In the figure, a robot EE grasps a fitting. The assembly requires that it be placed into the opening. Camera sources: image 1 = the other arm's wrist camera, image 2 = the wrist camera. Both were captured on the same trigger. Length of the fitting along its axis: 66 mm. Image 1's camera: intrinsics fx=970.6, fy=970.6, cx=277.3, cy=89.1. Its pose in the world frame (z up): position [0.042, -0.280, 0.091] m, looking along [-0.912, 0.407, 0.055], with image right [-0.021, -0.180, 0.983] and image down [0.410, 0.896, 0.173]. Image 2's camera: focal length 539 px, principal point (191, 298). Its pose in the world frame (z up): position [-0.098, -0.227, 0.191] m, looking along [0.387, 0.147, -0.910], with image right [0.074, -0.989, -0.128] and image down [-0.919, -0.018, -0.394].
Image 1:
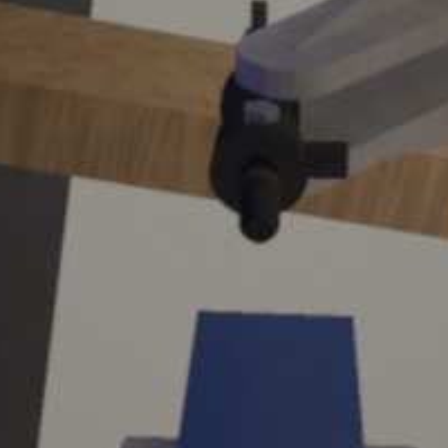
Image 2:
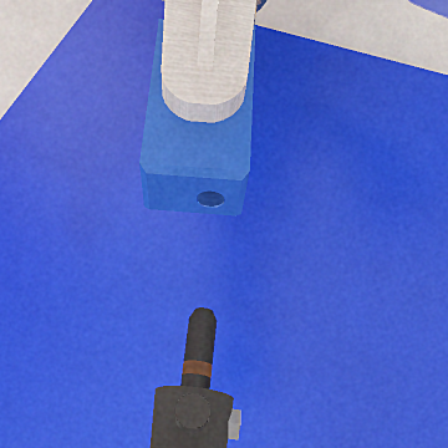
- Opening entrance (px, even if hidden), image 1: (265, 359)
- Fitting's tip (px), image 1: (259, 231)
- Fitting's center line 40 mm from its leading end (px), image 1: (258, 106)
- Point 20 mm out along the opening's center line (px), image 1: (270, 249)
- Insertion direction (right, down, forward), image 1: [-0.02, 0.41, -0.91]
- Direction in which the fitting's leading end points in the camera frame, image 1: [0.02, 0.37, -0.93]
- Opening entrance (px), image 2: (210, 199)
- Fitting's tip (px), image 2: (203, 310)
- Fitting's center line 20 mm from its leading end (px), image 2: (191, 418)
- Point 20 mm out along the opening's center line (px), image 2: (204, 290)
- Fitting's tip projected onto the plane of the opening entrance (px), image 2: (211, 203)
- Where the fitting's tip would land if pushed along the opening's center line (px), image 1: (251, 356)
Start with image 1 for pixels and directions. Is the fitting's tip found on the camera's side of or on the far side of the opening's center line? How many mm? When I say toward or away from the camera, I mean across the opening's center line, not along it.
Camera's side, 0.2 mm
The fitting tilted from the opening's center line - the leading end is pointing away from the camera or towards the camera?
Towards
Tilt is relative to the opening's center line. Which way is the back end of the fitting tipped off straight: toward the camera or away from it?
The back end is tipped away from the camera.
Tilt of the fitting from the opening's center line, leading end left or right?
Right
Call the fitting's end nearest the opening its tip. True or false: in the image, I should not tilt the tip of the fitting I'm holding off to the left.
False
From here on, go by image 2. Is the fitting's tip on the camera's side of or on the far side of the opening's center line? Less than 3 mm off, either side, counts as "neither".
neither
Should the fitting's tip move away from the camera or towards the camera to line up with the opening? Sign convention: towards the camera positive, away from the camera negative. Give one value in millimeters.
1.4
